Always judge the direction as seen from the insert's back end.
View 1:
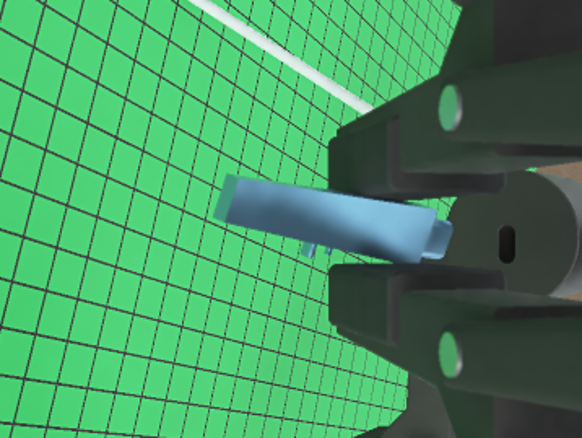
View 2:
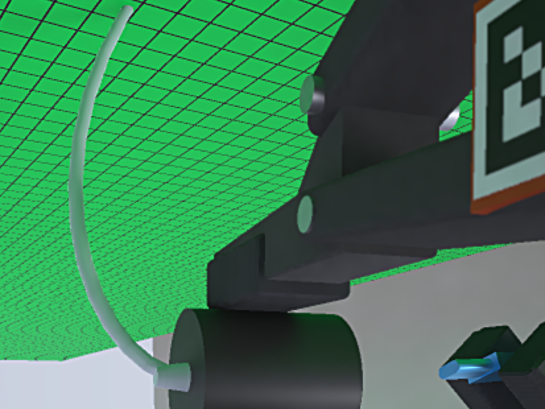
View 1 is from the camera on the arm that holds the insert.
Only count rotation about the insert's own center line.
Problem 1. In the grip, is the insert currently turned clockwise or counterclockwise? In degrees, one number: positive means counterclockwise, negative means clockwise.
-19

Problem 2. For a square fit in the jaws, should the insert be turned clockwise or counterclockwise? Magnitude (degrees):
Counterclockwise, 19°
